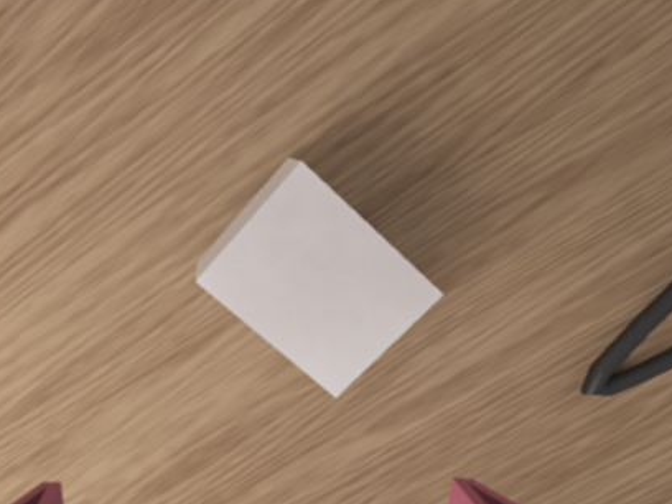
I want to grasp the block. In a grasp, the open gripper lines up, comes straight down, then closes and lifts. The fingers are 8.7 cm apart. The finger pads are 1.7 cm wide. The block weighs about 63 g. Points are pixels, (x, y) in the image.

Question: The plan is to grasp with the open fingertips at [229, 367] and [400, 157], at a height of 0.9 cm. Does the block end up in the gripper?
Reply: Yes
